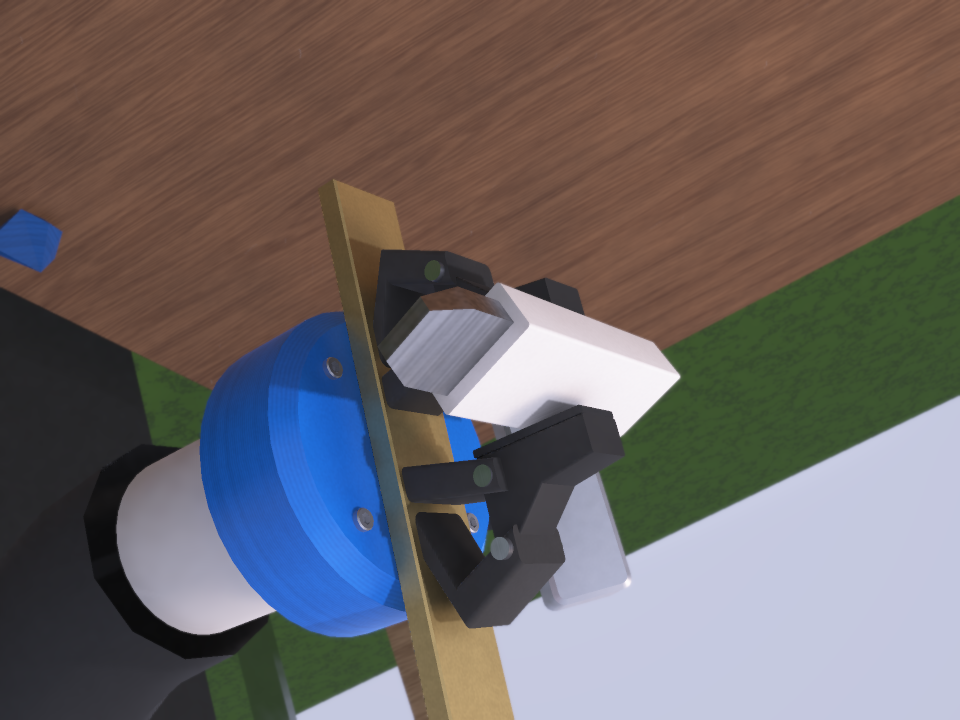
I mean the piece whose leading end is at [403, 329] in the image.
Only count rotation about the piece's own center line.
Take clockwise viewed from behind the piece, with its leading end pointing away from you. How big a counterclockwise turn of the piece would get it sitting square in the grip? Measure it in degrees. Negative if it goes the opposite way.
+22.1

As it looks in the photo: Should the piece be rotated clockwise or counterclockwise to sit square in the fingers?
clockwise

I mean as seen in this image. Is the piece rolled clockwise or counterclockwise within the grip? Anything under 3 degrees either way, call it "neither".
counterclockwise
